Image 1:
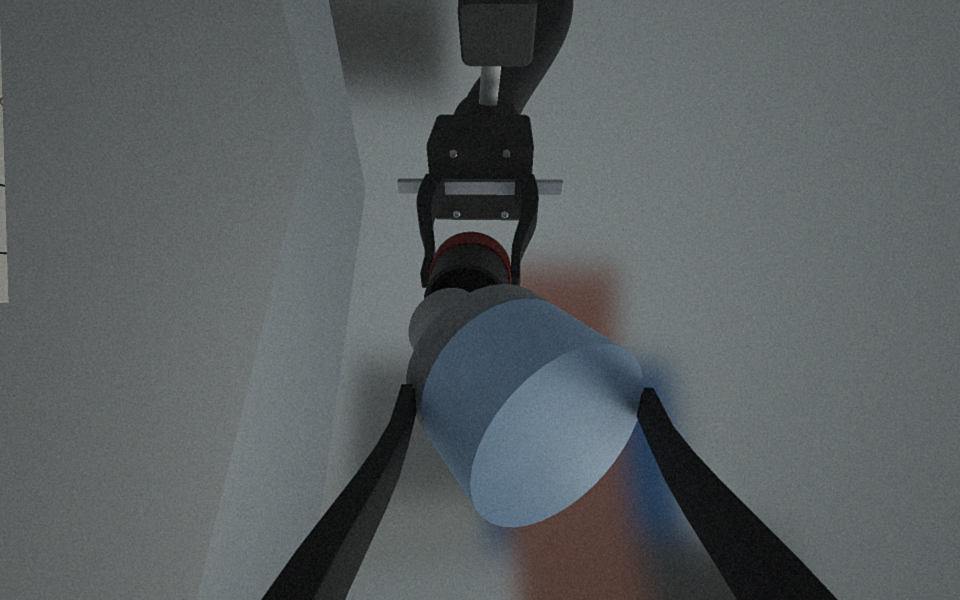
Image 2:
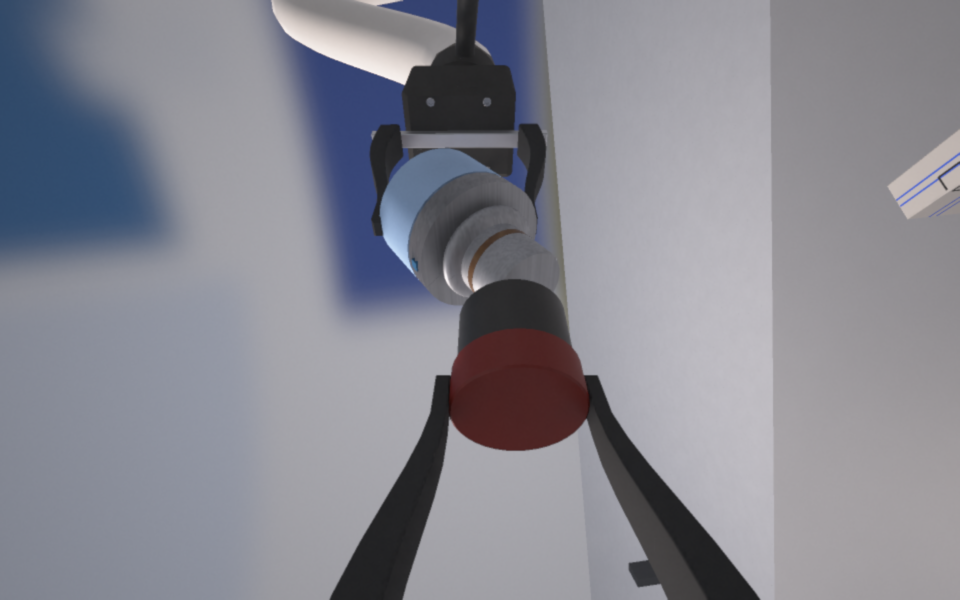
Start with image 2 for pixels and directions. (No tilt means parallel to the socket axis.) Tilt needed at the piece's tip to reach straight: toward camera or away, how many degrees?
Toward, 5°

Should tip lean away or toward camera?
toward

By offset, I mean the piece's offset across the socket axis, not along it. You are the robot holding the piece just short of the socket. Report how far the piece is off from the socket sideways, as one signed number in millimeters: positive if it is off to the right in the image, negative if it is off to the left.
+7.3 mm

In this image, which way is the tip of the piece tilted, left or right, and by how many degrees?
Right, 32 degrees

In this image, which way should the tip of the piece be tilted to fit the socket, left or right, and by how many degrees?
Left, 32 degrees

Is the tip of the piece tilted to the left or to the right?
The tip is tilted to the right.
